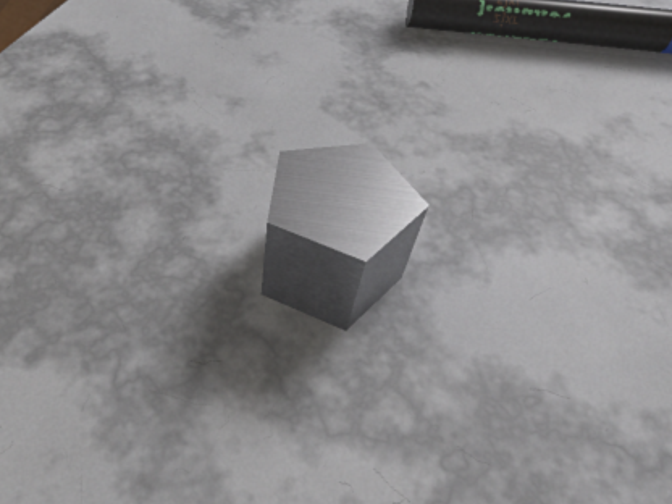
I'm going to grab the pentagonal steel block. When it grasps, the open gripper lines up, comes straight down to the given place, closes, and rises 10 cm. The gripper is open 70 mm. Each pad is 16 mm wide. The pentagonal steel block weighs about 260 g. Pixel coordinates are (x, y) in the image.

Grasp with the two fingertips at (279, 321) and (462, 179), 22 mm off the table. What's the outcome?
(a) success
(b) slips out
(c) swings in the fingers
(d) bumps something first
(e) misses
a
